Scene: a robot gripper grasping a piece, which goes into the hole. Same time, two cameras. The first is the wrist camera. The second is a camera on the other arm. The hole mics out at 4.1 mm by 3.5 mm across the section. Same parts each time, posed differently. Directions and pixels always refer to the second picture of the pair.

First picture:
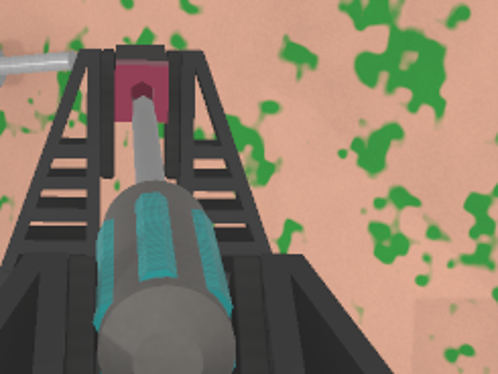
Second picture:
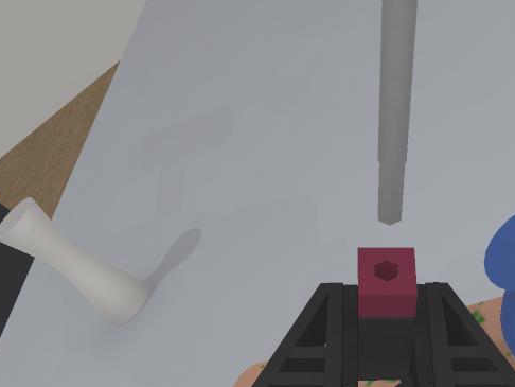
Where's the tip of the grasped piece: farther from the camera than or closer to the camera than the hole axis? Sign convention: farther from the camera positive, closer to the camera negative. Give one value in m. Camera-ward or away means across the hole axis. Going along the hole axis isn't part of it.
0.0000

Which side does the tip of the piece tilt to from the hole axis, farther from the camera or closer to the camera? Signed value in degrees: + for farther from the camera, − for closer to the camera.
0
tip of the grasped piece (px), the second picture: (389, 217)

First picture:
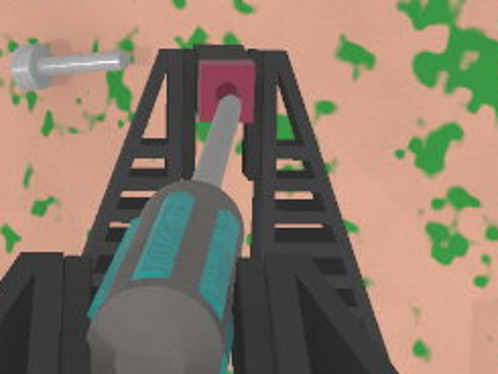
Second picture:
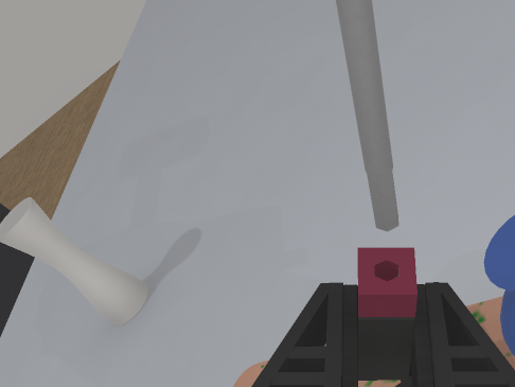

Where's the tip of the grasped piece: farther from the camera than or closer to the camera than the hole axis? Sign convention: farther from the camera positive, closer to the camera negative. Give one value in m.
0.0000

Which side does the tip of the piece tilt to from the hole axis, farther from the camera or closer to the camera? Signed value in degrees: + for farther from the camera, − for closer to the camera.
1
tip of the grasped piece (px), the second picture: (387, 223)

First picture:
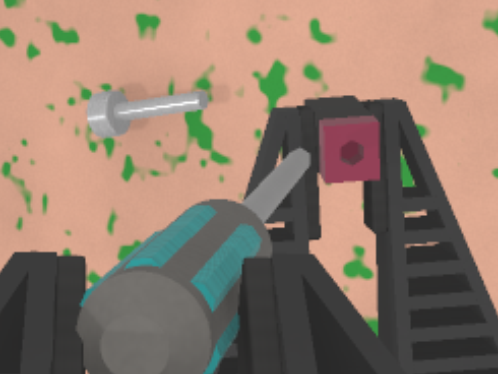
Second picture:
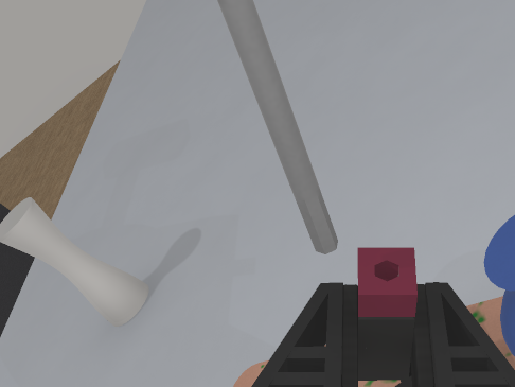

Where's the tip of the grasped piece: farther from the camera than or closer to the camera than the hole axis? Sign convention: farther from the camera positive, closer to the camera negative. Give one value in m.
0.0007

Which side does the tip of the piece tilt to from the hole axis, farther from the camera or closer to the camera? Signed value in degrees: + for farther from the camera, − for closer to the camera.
-6
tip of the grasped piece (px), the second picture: (327, 246)

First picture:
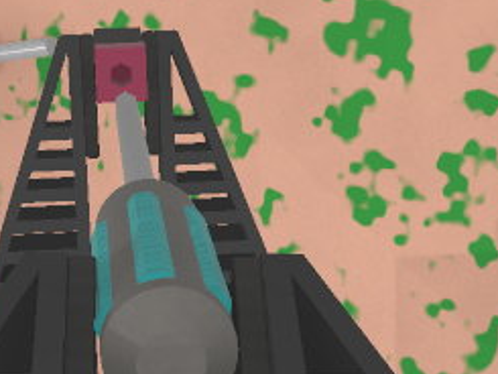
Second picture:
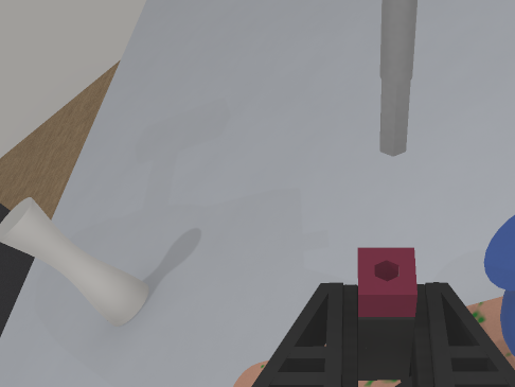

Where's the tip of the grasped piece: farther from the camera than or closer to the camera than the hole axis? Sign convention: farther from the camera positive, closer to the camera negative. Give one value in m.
-0.0002

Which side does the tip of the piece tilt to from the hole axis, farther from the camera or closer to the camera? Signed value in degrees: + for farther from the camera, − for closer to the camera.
0
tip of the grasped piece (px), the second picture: (392, 148)
